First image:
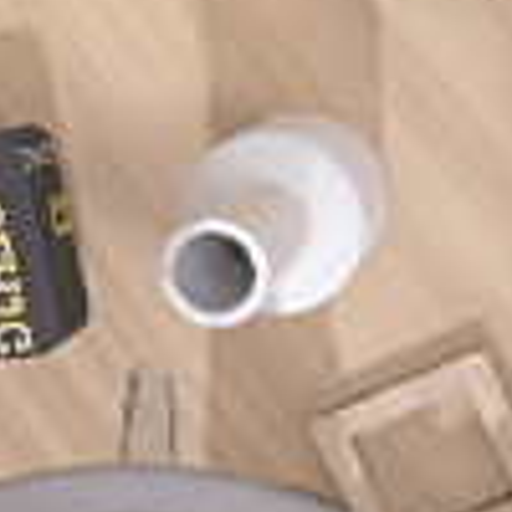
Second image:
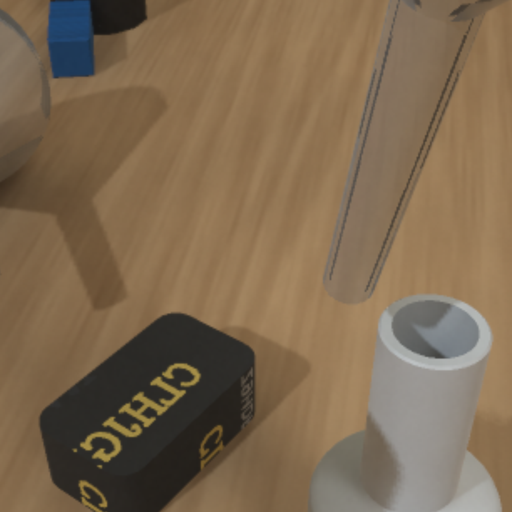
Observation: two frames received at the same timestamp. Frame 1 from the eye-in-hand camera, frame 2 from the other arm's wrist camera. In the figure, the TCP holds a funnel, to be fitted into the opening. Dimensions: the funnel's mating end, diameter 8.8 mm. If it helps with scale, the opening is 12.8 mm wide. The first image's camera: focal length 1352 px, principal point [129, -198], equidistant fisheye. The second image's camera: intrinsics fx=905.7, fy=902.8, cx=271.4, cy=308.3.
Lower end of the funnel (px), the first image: [152, 381]
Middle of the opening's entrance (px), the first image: [213, 273]
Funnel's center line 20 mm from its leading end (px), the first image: [149, 443]
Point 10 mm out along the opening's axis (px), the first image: [195, 288]
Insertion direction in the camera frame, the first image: [0.31, 0.12, 0.94]
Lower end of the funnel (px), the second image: [348, 282]
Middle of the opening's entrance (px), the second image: [435, 328]
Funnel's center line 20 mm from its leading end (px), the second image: [380, 184]
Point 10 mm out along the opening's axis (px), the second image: [445, 275]
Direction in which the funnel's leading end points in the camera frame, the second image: [-0.11, 0.54, 0.84]
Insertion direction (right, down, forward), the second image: [-0.02, 0.76, 0.65]
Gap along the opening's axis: 0.0125 m
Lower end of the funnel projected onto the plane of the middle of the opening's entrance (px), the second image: [342, 350]
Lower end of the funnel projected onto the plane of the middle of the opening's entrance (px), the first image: [176, 357]
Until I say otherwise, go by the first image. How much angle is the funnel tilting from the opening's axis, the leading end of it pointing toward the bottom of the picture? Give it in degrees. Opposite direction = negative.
-7
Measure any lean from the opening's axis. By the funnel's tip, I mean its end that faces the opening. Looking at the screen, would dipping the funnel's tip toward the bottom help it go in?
Yes
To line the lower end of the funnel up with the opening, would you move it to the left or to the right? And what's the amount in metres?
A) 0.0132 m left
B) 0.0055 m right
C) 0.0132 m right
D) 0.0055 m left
B
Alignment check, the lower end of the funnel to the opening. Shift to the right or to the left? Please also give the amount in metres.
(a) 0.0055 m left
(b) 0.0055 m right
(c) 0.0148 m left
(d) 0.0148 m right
b
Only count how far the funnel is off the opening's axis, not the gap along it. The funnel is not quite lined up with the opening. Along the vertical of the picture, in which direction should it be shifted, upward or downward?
Upward
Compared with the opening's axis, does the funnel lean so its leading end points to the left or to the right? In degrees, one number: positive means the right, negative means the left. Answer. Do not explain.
-16
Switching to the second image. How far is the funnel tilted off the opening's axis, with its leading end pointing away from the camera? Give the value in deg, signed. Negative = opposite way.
15
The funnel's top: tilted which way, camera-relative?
Toward the camera.
